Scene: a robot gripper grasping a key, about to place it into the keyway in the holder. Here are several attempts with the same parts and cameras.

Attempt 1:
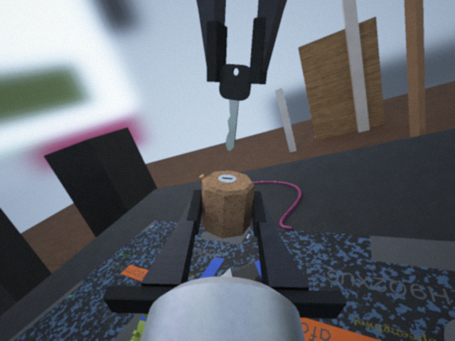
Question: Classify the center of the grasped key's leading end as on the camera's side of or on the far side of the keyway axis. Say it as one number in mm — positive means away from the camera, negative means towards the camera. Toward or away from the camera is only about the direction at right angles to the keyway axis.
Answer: 5
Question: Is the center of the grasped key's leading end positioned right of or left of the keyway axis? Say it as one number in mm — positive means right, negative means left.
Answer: 1
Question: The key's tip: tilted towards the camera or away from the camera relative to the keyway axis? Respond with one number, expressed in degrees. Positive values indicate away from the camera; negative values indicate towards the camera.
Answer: 3
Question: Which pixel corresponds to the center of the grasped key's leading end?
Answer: (229, 149)

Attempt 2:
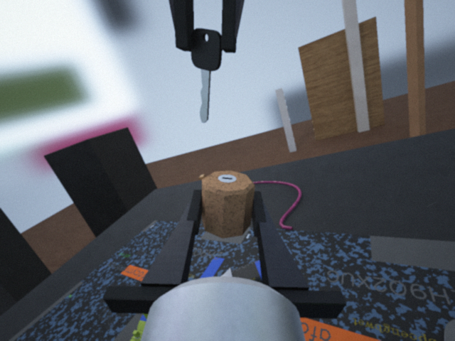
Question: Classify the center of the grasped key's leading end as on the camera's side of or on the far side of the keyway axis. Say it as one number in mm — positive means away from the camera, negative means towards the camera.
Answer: 11
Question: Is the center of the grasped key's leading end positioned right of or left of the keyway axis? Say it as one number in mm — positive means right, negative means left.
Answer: -17
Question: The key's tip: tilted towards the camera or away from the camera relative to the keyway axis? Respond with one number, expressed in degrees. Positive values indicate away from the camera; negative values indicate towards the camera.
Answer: 13
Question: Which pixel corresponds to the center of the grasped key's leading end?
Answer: (203, 122)

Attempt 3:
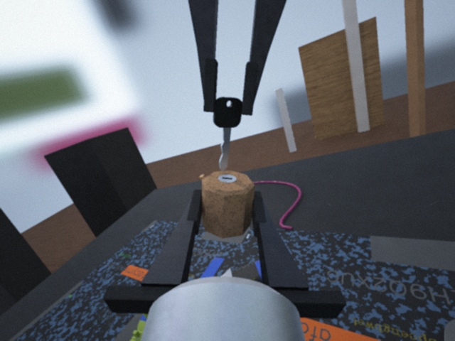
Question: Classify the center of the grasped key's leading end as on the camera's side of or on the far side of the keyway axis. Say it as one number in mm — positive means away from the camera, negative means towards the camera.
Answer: 12
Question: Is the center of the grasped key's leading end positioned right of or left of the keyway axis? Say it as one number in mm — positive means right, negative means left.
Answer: -4
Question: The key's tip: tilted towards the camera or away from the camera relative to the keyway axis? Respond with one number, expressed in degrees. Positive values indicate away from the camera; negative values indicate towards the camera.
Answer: 3
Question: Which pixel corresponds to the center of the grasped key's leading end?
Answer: (222, 170)

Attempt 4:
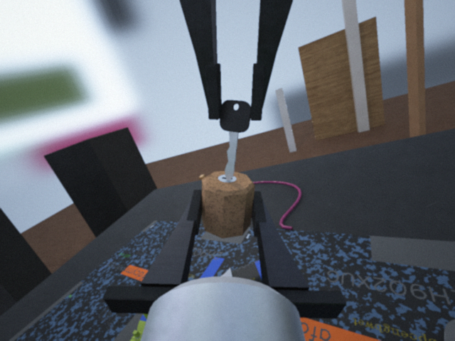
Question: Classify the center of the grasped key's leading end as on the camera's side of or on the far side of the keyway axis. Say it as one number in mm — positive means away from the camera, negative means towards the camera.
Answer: -3
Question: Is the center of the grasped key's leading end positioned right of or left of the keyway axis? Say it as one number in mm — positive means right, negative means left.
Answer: 1
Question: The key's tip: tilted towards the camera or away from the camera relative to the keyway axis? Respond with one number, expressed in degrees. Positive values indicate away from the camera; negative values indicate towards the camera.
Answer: -9
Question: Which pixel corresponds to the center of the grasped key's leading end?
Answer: (228, 179)

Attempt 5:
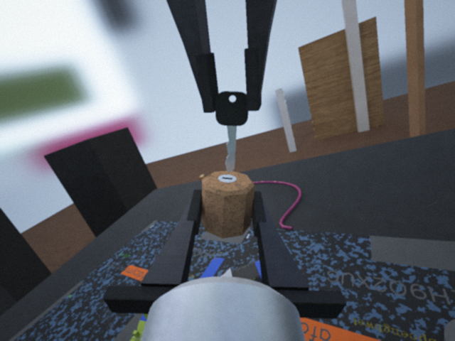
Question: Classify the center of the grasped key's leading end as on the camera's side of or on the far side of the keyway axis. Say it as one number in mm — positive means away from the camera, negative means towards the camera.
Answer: 0
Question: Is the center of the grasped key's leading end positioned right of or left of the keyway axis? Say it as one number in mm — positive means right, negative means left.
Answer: 1
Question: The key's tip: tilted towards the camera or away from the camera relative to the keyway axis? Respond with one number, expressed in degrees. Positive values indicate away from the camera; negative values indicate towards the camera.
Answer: 5
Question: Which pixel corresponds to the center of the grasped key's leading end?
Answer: (229, 171)

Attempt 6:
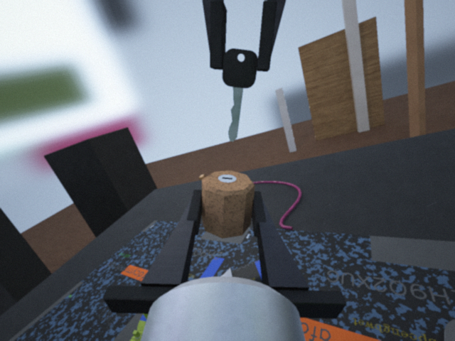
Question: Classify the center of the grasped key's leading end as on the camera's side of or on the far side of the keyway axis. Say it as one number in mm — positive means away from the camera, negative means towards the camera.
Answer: 1
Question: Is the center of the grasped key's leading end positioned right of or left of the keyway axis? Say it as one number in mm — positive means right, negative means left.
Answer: 2
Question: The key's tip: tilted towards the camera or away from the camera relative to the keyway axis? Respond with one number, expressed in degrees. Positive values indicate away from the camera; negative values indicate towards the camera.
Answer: 1
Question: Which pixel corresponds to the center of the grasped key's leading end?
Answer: (231, 141)

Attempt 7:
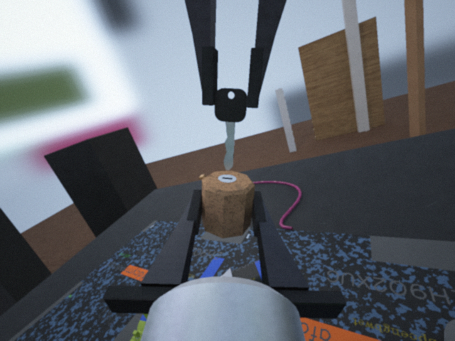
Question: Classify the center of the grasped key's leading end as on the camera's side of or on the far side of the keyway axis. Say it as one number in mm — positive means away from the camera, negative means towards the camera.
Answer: 0
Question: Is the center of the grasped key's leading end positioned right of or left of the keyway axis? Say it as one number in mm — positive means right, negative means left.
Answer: 0
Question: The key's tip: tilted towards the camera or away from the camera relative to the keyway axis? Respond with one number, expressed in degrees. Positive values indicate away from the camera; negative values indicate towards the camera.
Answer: 0
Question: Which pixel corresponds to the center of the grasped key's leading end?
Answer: (227, 169)

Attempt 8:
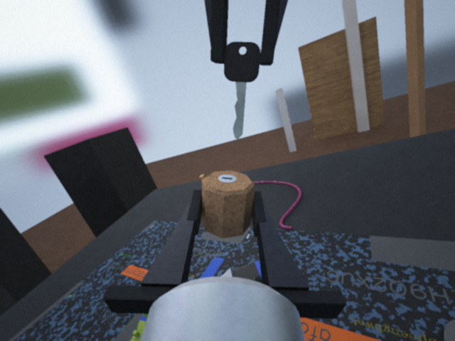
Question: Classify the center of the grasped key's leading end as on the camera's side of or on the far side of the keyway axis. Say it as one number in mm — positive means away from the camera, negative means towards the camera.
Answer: -3
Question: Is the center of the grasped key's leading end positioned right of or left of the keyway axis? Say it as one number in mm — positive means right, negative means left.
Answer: 5
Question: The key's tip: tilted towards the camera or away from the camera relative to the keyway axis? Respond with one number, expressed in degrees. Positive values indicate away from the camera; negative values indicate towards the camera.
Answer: 0
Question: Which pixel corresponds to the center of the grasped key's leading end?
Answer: (237, 138)
